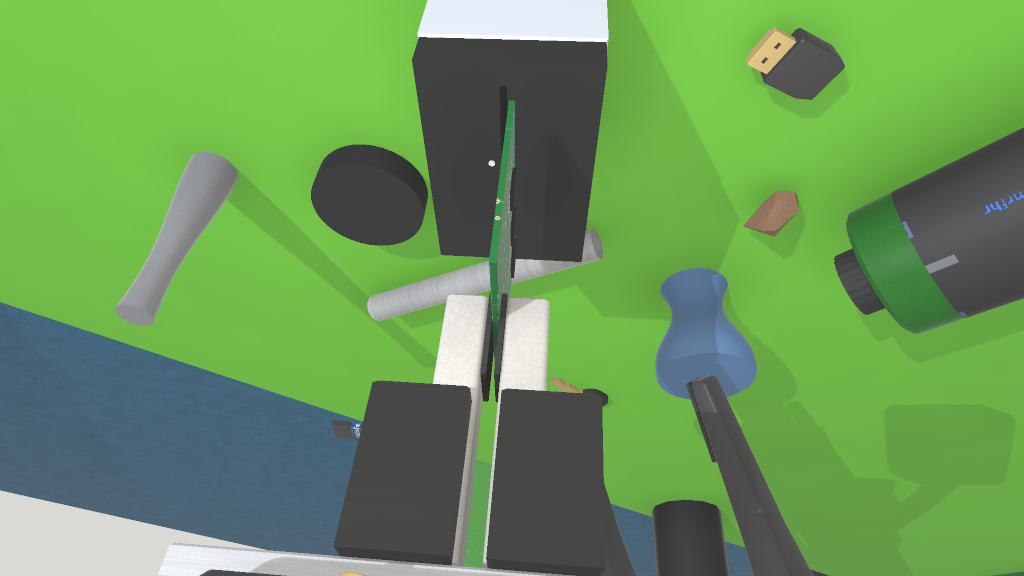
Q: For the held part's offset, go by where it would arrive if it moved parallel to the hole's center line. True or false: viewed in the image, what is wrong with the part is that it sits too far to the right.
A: True

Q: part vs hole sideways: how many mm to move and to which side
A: 3 mm, left

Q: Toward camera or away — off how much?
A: 3 mm toward the camera.

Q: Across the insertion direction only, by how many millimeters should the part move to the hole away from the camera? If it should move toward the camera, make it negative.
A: +3 mm
